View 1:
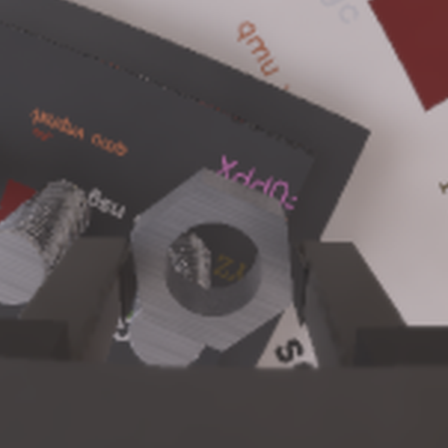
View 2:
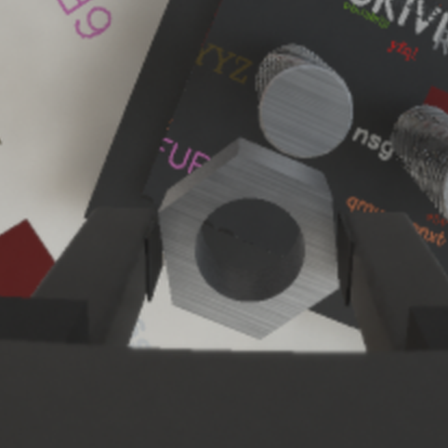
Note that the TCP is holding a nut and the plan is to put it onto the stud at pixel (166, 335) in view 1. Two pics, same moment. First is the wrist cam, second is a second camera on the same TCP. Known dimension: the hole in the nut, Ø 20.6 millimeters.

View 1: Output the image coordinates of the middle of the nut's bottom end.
(213, 246)
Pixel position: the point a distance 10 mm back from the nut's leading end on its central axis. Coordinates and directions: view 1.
(213, 260)
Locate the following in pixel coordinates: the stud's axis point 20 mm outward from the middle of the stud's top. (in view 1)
(160, 373)
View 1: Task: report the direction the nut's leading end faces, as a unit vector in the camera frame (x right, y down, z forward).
[0.06, -0.26, 0.96]
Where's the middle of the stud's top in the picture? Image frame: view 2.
(306, 112)
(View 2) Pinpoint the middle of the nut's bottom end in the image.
(250, 223)
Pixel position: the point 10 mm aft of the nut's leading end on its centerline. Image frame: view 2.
(250, 239)
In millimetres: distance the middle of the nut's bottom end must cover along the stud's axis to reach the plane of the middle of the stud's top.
1.4 mm
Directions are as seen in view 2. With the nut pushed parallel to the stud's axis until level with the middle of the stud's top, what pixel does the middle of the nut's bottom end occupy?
(250, 221)
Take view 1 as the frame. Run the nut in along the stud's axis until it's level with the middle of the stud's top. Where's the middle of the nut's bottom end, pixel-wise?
(213, 244)
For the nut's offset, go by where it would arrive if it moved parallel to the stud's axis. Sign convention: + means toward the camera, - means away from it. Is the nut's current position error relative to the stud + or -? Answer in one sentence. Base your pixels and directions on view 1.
The error is +.
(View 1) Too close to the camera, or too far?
Too close.
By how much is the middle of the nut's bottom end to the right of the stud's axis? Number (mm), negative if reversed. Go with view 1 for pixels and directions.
8.7
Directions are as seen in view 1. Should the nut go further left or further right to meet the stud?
left
